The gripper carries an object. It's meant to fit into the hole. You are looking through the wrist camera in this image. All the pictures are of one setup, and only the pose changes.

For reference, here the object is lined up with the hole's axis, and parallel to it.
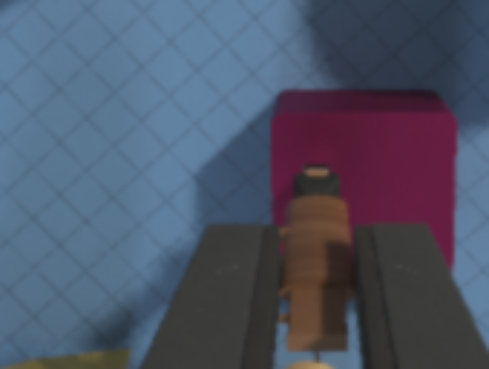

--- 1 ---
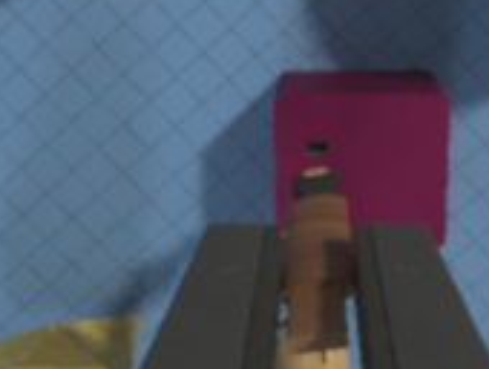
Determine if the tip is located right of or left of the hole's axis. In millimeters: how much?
0.2 mm left

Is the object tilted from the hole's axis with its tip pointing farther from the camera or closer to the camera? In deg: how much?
2° farther

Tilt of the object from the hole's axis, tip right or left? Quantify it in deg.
0°

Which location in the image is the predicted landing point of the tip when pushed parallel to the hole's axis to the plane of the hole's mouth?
(316, 155)

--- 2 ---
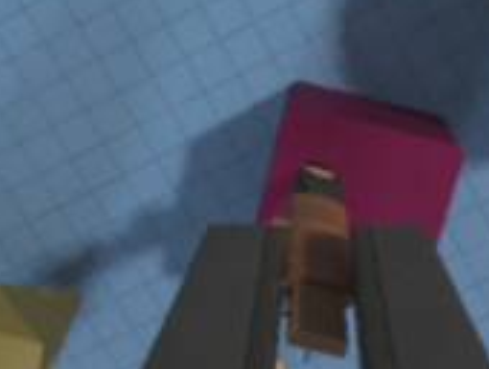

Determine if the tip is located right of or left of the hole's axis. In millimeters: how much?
0.1 mm left

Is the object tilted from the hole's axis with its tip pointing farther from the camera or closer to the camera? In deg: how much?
2° farther

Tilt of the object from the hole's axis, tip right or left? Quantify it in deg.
0°

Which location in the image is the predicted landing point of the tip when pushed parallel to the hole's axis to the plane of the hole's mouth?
(316, 169)

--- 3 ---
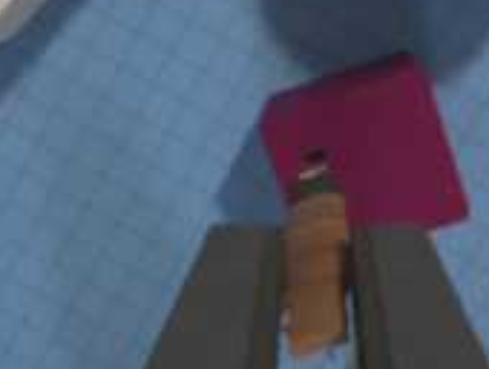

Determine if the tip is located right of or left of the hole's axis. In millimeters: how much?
0.0 mm

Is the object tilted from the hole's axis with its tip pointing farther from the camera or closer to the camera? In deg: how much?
0°

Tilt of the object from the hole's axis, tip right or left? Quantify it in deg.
1° left

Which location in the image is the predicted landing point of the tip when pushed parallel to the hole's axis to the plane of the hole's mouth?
(314, 159)

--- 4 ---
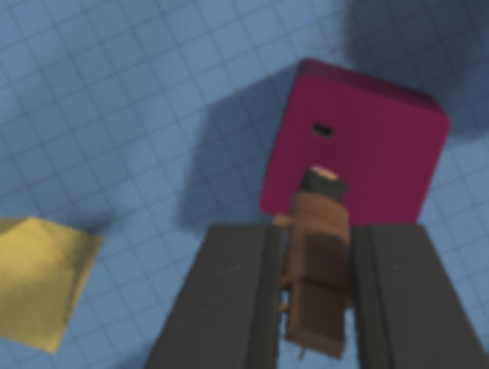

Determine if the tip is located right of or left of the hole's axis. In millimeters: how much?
0.6 mm left

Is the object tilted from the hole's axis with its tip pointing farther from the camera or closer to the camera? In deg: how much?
0°

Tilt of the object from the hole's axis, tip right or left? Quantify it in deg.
1° right

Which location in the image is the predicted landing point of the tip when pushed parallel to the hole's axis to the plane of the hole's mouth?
(320, 138)

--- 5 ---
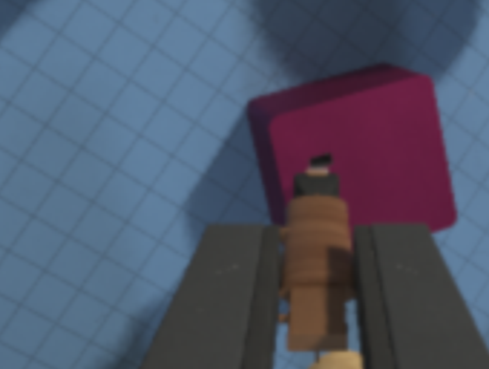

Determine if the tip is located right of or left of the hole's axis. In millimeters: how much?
2.4 mm left

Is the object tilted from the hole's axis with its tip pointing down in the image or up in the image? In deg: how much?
3° up

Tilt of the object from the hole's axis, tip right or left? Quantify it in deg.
18° right

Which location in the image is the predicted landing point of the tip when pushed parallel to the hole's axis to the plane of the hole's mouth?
(310, 165)

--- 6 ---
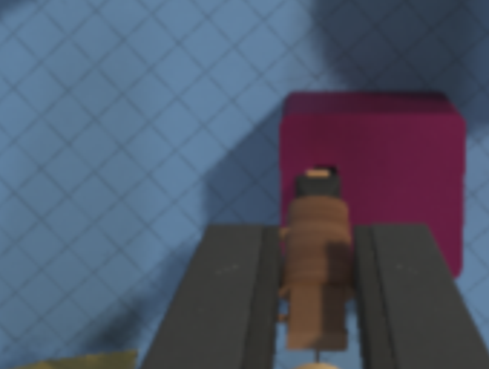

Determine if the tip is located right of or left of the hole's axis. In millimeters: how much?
1.6 mm left

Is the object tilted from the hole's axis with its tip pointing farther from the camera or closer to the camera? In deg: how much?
0°

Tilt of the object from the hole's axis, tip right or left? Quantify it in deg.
0°

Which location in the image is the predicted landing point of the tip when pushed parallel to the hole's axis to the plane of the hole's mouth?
(317, 172)

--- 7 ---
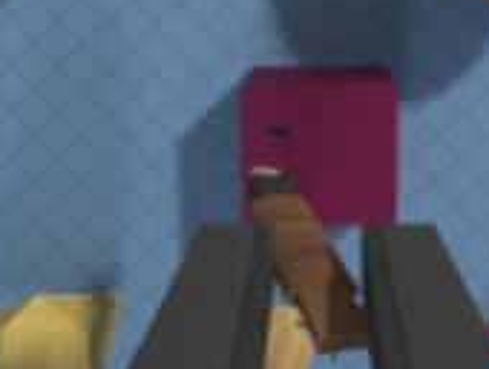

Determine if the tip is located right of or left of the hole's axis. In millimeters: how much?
2.8 mm left

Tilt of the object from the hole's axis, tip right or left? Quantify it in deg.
13° left

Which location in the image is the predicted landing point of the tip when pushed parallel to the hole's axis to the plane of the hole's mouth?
(267, 132)
